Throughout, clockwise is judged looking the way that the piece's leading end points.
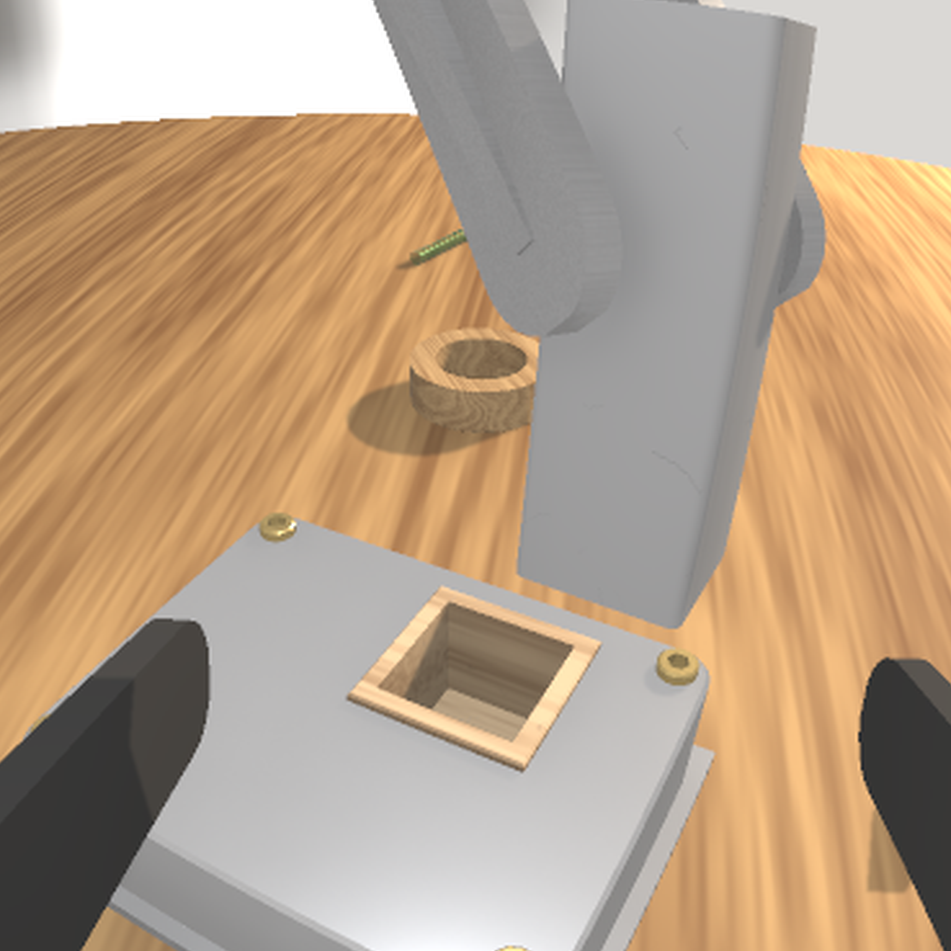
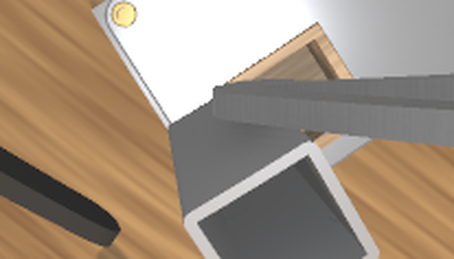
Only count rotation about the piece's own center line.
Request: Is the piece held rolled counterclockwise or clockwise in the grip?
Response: Counterclockwise
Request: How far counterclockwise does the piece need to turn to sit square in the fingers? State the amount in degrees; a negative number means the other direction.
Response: -29
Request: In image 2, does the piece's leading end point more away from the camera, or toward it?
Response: Away
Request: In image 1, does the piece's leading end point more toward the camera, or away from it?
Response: Away
